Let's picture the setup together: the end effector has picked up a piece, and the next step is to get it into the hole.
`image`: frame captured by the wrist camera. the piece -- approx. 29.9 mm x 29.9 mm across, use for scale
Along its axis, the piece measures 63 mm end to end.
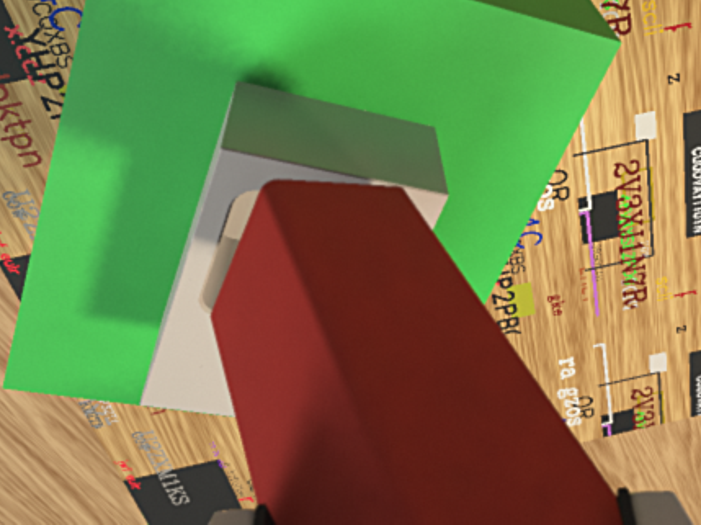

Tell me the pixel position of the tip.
(312, 252)
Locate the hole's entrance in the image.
(298, 267)
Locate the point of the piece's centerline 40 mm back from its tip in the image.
(408, 463)
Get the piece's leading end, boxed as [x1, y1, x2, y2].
[206, 177, 409, 325]
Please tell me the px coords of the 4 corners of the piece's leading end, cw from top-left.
(264, 177), (409, 186), (353, 316), (206, 325)
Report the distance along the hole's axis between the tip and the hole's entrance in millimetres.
13 mm
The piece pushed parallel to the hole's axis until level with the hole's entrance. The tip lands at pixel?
(314, 201)
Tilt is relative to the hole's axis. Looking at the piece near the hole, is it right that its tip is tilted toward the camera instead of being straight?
No
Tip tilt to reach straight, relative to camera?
3° toward the camera.
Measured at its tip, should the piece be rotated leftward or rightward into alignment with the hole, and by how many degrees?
Rightward, 21°
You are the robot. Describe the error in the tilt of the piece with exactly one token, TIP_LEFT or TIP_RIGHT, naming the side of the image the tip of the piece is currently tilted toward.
TIP_LEFT
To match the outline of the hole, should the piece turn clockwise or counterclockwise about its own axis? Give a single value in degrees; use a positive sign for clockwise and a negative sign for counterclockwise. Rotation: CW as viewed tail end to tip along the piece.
-5
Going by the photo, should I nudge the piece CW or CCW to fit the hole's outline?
Nudge it 5° CCW.
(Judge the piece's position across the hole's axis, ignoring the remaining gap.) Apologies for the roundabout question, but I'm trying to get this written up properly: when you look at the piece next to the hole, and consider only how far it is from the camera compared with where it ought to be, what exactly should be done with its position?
Move it farther from the camera
